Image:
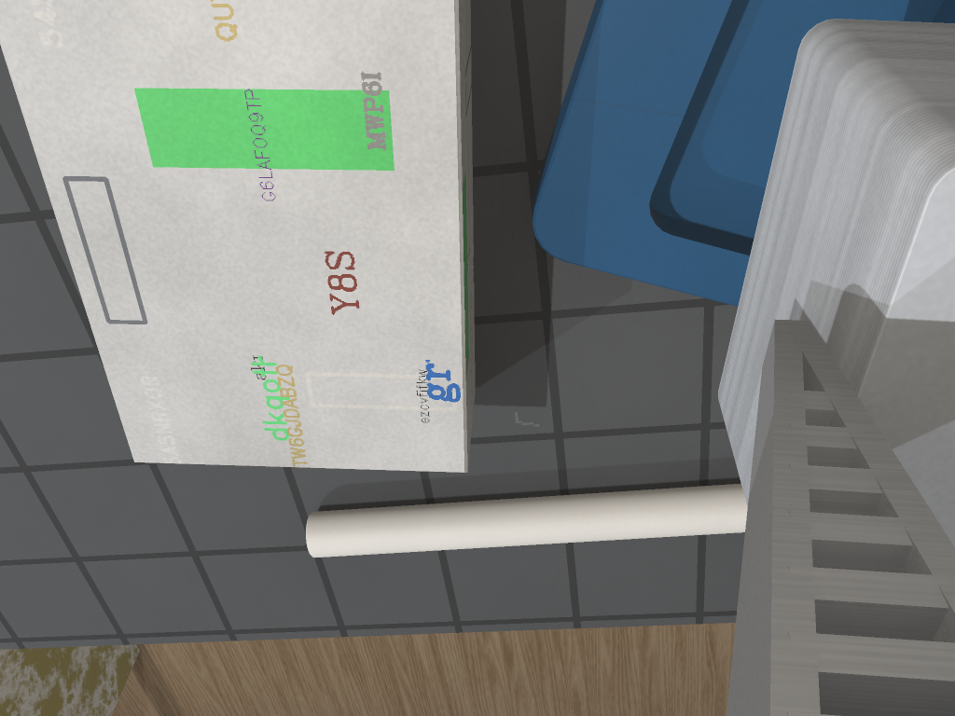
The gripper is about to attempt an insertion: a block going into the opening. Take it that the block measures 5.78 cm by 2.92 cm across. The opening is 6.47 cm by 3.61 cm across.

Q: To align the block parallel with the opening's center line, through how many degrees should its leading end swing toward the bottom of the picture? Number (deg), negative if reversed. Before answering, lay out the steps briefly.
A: Leading end at [862, 247]
20 mm back along its center line: [915, 328]
If it were straight, that would be at [916, 329]
The difference has a component of 1.2 px toward the top of the picture
At about 7.69 px/mm, that's 1.2 / 7.69 = 0.2 mm
Its tail end leans asin(0.2 / 20) = 1° that way, so its leading end points toward the bottom of the picture
So: -1

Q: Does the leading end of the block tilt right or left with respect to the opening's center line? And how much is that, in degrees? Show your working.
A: Leading end at [862, 247]
20 mm back along its center line: [915, 328]
If it were straight, that would be at [916, 329]
The difference has a component of 1.7 px left
At about 8.88 px/mm, that's 1.7 / 8.88 = 0.2 mm
Its tail end leans asin(0.2 / 20) = 1° that way, so its leading end points right
So: 1° right

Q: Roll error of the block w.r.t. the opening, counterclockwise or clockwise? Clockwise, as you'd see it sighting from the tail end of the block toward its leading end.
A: Counterclockwise

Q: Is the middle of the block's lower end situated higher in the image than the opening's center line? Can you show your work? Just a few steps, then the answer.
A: Leading end at [862, 247], opening at [807, 87]
Gap along the axis ≈ 43.6 mm
Pushed straight in, it lands at [785, 128]
Its miss has a component of 42.2 px toward the bottom of the picture
Scale that way ≈ 5.82 px/mm
Offset = 42.2 / 5.82 = 7.3 mm
So: No

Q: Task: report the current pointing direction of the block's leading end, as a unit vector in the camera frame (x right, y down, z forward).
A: [0.06, -0.57, 0.82]

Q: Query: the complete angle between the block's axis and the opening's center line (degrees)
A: 1
